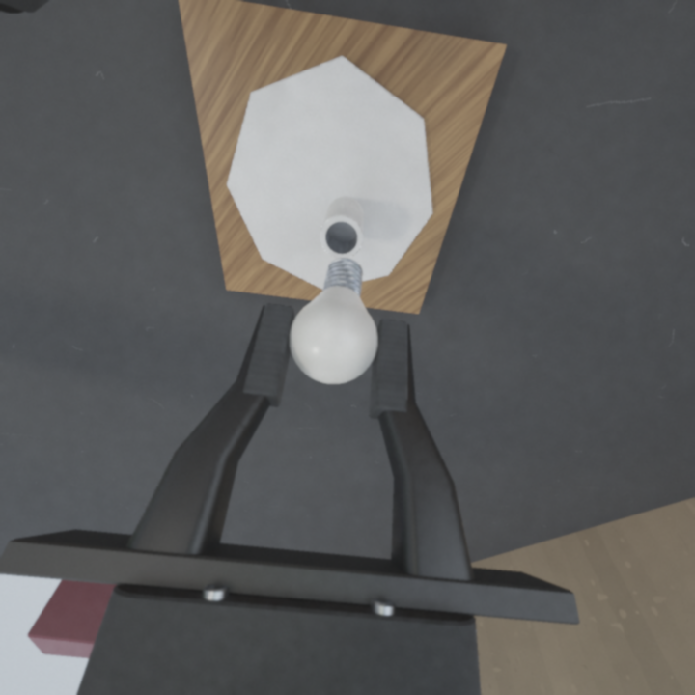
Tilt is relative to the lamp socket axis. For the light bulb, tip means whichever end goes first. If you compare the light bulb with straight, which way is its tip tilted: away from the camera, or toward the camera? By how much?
Toward the camera, 21 degrees

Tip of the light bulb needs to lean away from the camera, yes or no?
Yes

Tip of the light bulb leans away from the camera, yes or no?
No

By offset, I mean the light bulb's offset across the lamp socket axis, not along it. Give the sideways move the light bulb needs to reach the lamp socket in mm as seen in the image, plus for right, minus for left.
-3.4 mm

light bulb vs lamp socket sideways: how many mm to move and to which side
3.4 mm, left

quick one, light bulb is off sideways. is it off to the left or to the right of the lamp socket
to the right

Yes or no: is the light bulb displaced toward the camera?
No
